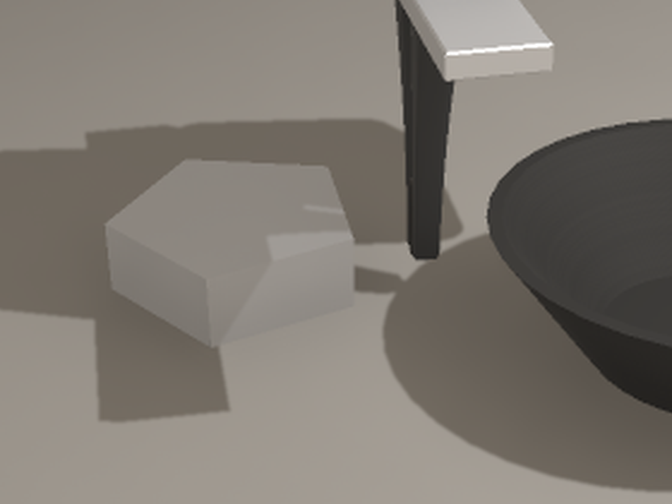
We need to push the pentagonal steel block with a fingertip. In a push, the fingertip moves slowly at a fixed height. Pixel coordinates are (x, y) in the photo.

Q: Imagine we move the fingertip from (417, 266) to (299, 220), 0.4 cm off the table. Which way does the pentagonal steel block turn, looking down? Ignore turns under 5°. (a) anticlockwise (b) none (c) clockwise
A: a
